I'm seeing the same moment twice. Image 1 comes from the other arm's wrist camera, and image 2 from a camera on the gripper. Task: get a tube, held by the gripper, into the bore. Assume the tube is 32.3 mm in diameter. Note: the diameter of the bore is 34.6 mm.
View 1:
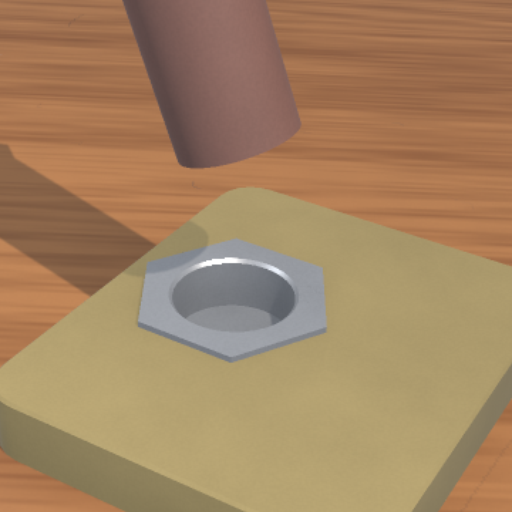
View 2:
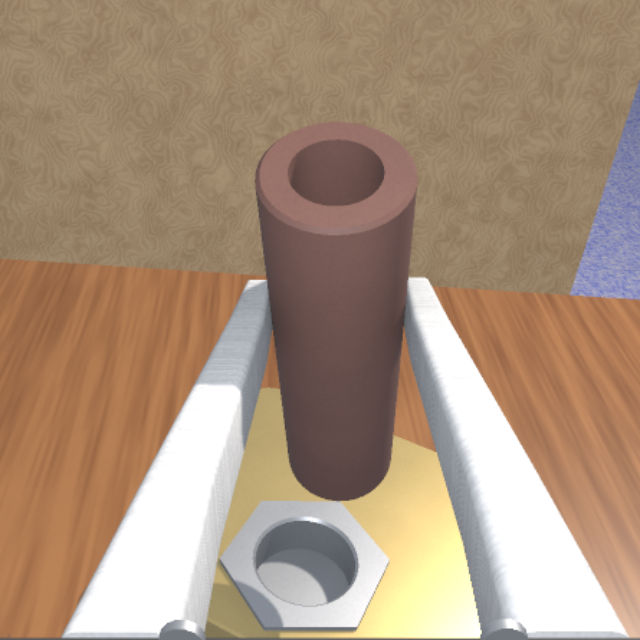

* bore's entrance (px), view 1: [233, 293]
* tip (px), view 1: [239, 141]
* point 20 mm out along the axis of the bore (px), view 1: [235, 232]
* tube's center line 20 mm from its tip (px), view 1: [214, 64]
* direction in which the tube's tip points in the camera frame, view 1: [0.28, 0.85, 0.44]
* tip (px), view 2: [339, 451]
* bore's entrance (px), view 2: [305, 558]
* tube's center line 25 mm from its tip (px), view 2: [339, 411]
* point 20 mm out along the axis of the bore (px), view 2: [312, 518]
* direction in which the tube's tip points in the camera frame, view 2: [0.03, 0.66, 0.75]
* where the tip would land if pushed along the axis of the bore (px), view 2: [321, 557]
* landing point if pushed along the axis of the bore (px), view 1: [235, 304]

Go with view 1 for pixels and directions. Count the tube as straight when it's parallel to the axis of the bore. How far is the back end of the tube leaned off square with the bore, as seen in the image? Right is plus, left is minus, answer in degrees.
-18°

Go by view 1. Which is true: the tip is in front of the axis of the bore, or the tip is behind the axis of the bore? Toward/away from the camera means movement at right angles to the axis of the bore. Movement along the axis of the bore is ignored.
in front

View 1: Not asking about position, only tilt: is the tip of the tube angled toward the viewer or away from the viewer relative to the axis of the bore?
toward

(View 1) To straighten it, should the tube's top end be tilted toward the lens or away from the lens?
Toward the lens, 10 degrees.

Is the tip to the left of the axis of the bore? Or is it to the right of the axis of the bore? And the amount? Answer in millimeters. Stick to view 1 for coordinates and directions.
0.5 mm right
